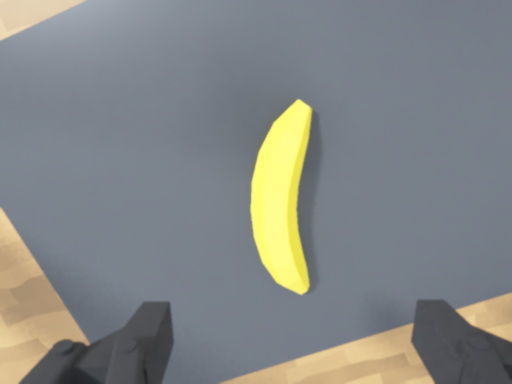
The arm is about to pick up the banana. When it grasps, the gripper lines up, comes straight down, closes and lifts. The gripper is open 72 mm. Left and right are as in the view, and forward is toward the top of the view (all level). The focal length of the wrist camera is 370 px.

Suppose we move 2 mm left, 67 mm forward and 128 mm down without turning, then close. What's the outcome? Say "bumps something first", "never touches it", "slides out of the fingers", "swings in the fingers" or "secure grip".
never touches it

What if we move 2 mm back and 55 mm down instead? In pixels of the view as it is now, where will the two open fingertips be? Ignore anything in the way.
[199, 245] and [362, 244]

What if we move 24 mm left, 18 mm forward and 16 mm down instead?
[104, 244] and [326, 243]

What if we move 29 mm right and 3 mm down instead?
[269, 317] and [505, 315]
